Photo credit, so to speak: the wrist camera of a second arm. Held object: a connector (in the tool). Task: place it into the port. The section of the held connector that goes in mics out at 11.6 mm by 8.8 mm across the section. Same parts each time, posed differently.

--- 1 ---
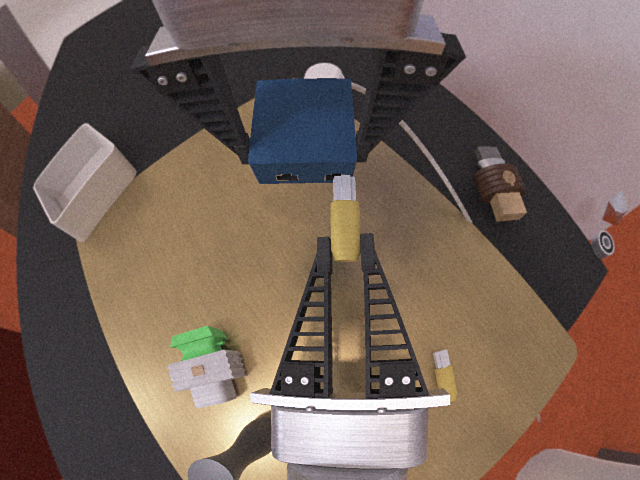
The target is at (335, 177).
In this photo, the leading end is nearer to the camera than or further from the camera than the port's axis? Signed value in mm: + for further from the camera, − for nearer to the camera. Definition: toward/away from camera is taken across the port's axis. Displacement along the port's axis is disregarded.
+1
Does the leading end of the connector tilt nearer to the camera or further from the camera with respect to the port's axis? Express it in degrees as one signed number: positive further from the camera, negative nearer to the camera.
0
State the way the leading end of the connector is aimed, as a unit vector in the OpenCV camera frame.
[-0.01, -0.97, 0.23]

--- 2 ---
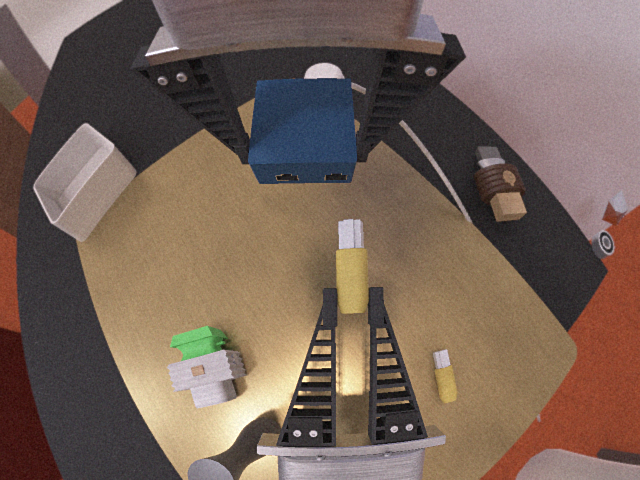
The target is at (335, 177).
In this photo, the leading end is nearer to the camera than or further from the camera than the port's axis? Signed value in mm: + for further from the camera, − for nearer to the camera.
-5
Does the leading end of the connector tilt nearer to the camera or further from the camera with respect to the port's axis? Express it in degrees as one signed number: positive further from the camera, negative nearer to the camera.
0
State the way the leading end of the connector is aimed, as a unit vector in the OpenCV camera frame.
[-0.01, -0.97, 0.23]

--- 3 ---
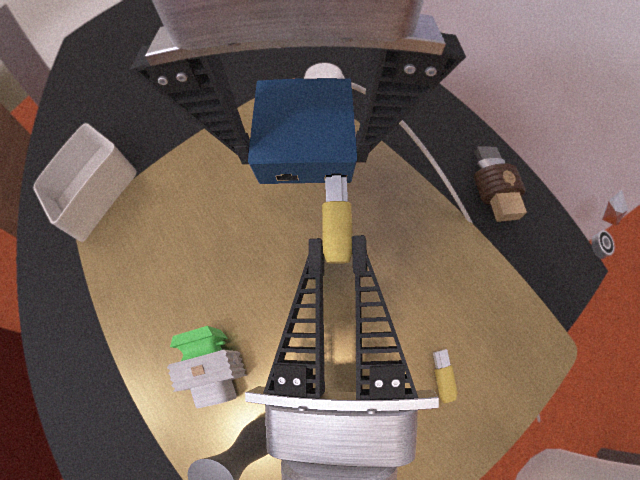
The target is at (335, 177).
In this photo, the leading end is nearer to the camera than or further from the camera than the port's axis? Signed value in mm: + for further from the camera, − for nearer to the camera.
0
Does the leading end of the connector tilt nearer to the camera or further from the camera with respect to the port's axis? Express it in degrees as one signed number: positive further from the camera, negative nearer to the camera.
0
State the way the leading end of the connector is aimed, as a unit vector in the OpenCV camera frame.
[-0.01, -0.97, 0.24]

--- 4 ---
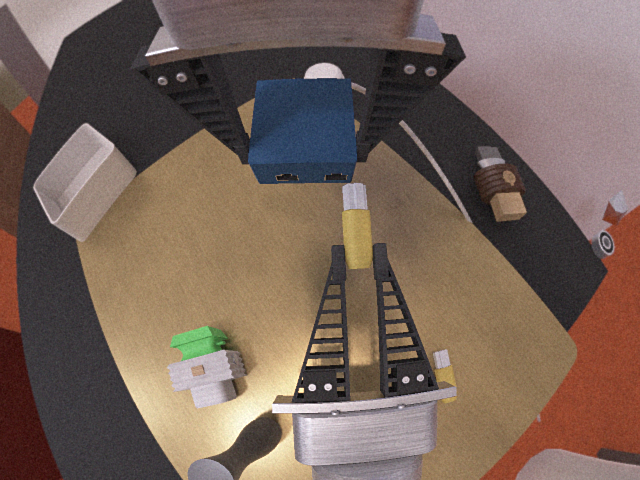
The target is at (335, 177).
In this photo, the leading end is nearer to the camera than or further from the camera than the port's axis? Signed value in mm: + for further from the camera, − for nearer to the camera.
+3
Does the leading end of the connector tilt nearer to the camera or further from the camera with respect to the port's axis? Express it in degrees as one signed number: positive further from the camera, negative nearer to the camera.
-6
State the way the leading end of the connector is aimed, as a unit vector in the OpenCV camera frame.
[-0.05, -0.99, 0.13]
